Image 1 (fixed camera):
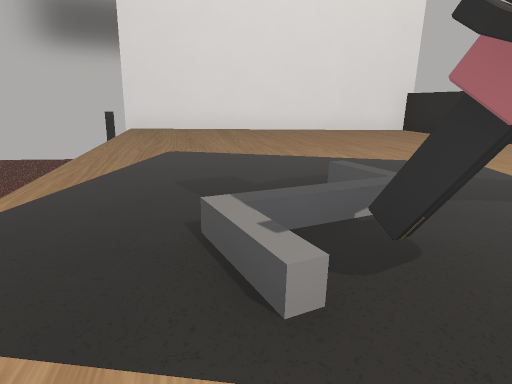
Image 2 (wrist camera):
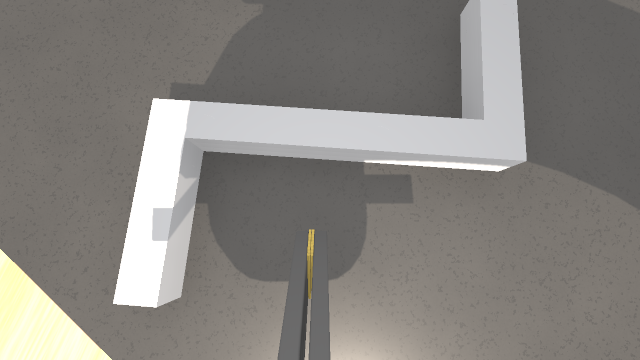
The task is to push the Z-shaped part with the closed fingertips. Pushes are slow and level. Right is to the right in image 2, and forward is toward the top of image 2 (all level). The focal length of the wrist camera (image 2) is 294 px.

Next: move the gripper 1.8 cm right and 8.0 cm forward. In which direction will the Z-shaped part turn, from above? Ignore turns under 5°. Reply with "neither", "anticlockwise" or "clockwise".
neither

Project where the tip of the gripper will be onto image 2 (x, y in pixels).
(353, 66)

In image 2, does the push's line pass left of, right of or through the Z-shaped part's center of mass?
Through it
